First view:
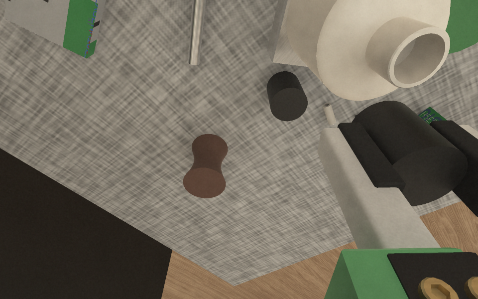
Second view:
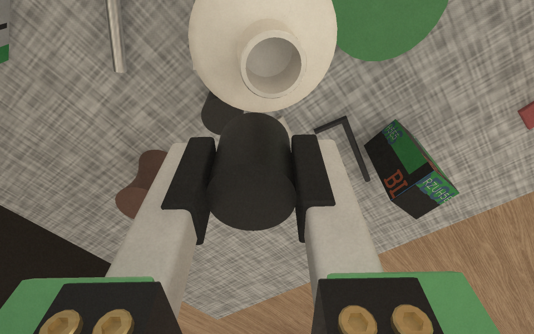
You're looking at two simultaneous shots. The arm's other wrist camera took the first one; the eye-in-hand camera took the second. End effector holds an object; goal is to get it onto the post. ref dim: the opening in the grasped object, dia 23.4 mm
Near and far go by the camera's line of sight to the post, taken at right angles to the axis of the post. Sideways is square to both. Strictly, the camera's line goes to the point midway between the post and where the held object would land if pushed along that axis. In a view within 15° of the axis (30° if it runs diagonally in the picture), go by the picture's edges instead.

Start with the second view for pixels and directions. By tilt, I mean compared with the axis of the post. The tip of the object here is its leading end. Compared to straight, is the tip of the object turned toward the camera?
No

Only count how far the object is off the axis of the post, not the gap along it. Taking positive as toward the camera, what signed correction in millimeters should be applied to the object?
+25.7 mm

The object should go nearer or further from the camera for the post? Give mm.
Nearer, 25.7 mm.

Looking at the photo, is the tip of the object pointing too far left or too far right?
It's pointing too far right.

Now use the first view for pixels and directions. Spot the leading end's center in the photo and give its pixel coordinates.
(379, 128)

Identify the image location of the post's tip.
(419, 60)

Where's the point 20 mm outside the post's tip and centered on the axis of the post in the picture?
(462, 82)

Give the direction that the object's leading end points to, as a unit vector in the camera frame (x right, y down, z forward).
[0.00, -0.59, 0.81]

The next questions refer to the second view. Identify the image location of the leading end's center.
(254, 143)

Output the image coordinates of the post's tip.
(273, 67)

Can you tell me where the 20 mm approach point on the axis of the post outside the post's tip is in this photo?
(284, 92)

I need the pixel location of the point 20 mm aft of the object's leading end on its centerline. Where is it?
(252, 176)

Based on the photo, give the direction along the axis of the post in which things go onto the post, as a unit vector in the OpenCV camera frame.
[-0.13, -0.62, 0.78]

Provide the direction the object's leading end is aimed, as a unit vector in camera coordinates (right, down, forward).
[0.00, -0.59, 0.81]

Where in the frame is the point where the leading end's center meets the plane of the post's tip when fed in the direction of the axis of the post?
(254, 139)

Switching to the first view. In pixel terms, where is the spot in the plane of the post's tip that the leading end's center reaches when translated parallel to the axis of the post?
(375, 125)
